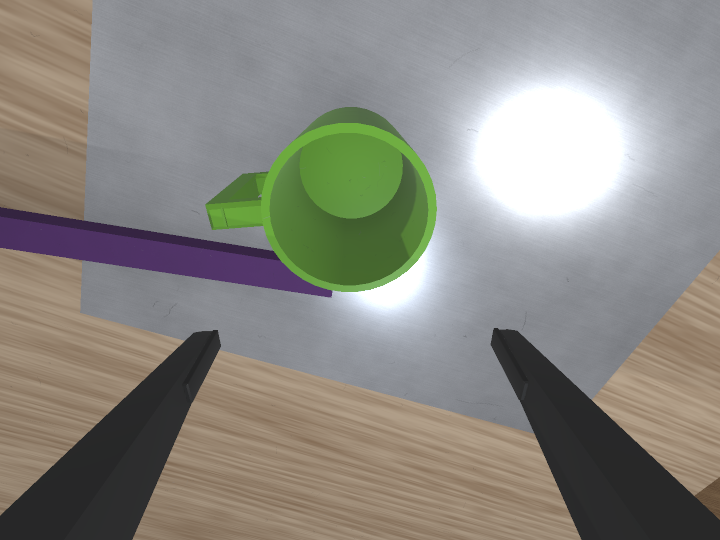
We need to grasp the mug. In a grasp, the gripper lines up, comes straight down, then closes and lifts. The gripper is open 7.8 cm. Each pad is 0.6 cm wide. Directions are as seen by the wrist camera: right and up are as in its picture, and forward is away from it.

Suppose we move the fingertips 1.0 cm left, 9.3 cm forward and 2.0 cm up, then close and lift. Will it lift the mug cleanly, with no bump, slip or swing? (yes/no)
no
